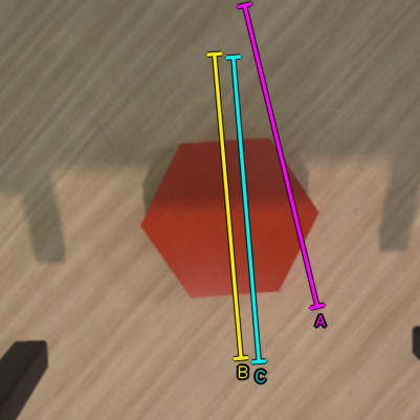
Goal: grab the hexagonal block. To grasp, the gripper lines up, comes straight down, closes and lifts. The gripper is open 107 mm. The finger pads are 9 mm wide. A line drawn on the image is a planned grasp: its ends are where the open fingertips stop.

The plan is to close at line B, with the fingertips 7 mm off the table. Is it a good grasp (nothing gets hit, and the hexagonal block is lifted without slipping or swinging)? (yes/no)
yes
